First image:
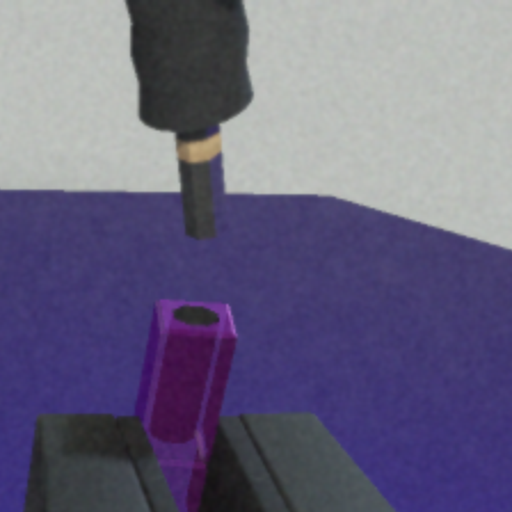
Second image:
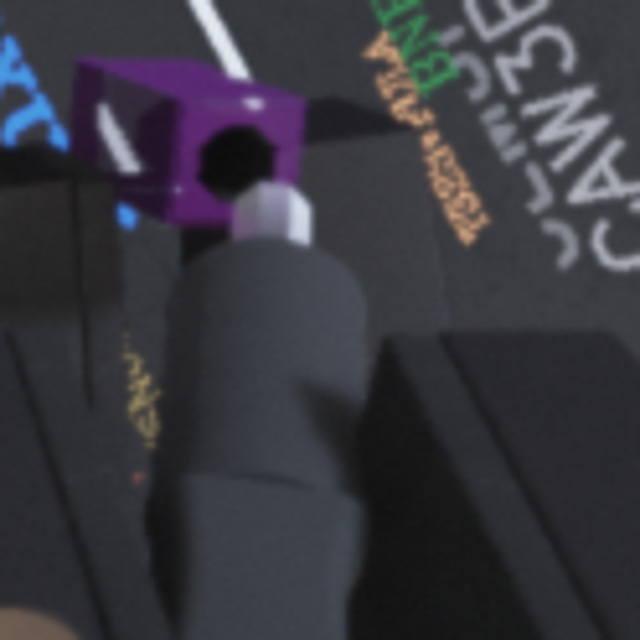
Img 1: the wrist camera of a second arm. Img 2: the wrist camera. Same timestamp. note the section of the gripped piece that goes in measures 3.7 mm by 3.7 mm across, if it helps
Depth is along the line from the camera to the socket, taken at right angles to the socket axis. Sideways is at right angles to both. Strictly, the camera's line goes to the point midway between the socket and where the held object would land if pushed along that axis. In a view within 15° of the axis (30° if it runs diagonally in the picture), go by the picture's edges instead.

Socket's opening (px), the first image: (195, 315)
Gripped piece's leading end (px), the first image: (206, 227)
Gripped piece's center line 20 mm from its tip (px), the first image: (187, 28)
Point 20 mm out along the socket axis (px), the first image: (239, 108)
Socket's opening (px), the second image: (237, 163)
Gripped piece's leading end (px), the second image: (269, 216)
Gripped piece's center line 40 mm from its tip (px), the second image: (253, 564)
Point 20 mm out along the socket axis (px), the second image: (357, 215)
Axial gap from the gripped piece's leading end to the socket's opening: 9.6 mm
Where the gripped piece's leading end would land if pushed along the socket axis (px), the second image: (216, 191)
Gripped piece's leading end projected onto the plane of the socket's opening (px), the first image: (187, 322)

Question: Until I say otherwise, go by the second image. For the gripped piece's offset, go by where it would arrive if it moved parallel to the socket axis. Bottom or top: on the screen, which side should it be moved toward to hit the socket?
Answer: top

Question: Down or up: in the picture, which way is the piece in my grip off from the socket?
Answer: down

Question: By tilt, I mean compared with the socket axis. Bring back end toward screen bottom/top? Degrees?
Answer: Toward screen top, 18.8°

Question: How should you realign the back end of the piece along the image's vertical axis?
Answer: Tilt it up

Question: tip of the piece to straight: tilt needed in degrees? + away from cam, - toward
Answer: -9.5°

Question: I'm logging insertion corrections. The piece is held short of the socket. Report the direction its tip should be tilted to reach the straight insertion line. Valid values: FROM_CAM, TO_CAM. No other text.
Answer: TO_CAM
